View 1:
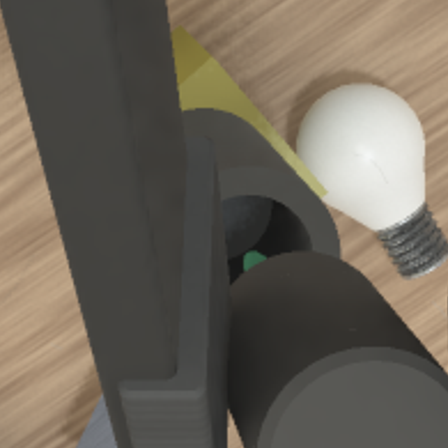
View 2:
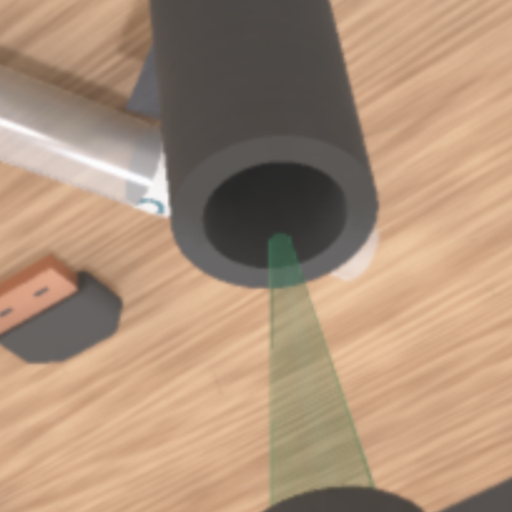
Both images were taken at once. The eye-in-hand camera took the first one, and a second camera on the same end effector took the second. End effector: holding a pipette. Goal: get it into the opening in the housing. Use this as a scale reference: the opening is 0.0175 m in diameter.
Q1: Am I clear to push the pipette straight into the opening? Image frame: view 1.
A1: Yes. It's lined up and straight, so slide it straight in.
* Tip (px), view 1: (252, 260)
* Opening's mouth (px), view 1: (248, 260)
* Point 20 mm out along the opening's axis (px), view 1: (269, 295)
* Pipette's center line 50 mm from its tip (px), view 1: (313, 362)
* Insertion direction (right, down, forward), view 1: [-0.17, -0.30, 0.94]
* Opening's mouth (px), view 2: (276, 217)
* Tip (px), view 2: (280, 240)
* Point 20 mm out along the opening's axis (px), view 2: (297, 345)
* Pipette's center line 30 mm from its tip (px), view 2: (315, 450)
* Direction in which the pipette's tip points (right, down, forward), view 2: [-0.17, -0.81, 0.57]
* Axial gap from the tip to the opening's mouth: 4.9 mm
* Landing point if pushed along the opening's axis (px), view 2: (275, 211)
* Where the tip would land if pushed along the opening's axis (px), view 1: (248, 252)
